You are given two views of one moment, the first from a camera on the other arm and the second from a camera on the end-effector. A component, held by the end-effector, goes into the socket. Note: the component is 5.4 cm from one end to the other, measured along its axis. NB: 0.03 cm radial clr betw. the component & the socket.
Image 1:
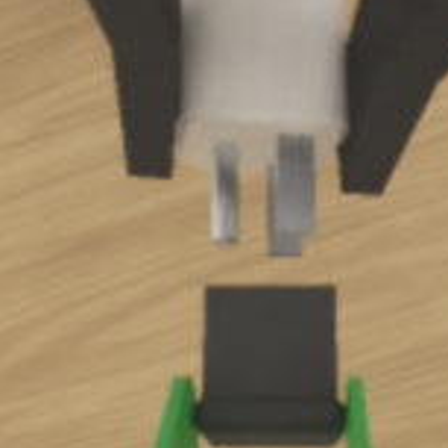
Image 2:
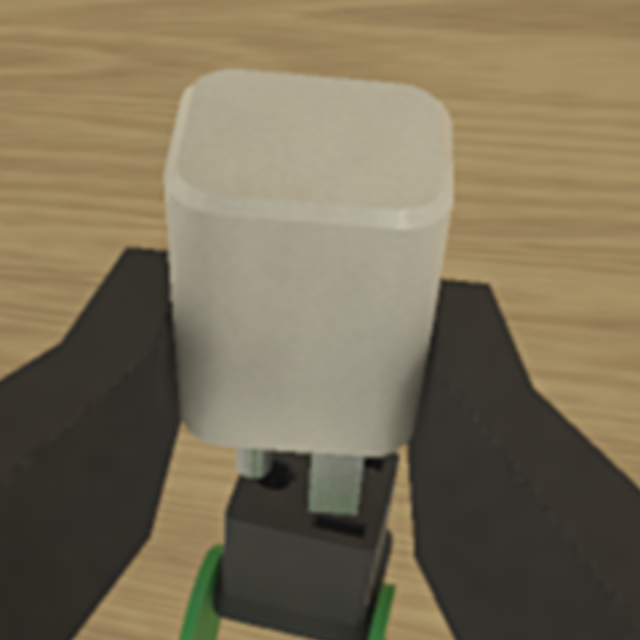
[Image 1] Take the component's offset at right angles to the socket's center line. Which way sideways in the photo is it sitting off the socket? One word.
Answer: left

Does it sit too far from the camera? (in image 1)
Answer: No.

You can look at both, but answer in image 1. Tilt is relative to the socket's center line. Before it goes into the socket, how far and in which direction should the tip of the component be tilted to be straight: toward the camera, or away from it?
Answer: 3° toward the camera

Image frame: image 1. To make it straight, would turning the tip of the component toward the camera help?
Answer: Yes
